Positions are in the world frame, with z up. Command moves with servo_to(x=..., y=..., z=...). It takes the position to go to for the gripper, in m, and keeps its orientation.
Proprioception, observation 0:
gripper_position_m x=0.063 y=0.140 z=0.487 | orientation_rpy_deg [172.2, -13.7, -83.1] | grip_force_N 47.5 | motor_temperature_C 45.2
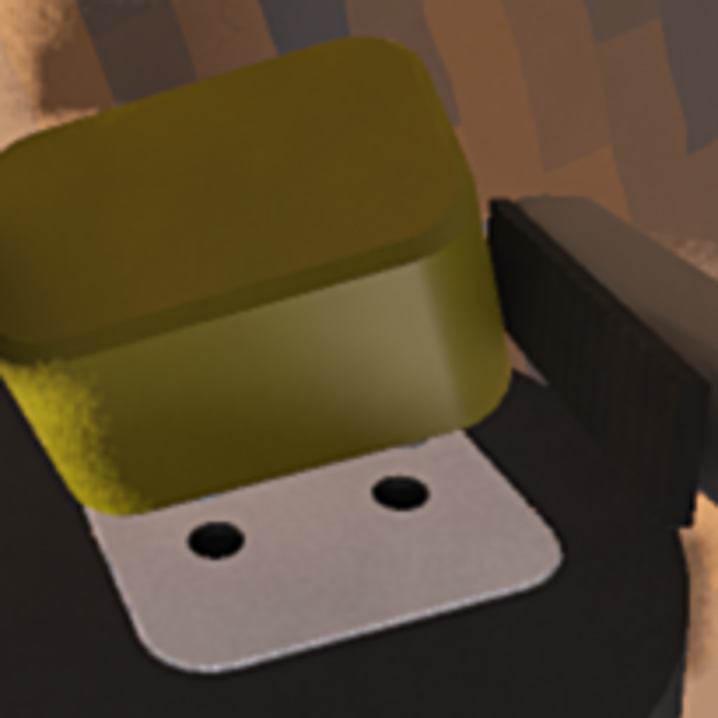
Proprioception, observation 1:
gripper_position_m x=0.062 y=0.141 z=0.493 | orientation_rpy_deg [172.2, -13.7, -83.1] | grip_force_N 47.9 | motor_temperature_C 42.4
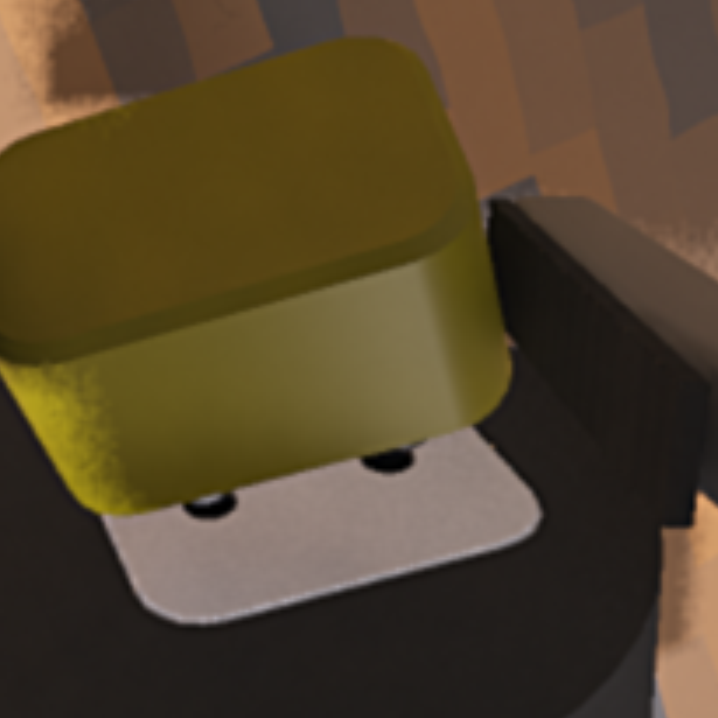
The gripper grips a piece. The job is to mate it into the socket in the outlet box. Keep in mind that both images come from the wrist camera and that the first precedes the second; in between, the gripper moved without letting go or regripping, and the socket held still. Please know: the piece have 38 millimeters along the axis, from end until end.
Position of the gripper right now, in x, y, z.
x=0.062 y=0.141 z=0.493

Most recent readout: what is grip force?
47.9 N

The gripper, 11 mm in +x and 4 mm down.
servo_to(x=0.073, y=0.141, z=0.489)

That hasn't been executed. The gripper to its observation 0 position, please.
servo_to(x=0.063, y=0.140, z=0.487)
